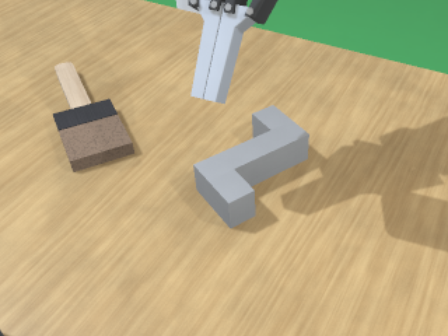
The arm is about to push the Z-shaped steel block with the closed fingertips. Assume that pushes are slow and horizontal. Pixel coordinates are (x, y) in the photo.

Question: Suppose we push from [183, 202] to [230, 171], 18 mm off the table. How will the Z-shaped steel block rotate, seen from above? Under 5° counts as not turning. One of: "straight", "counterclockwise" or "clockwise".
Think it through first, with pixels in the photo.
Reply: In the photo, it goes mostly right.
The center of mass is at [253, 161].
The push's line passes through the center of mass.
Pushing right, through the center of mass, slides it with almost no turn.
Answer: straight
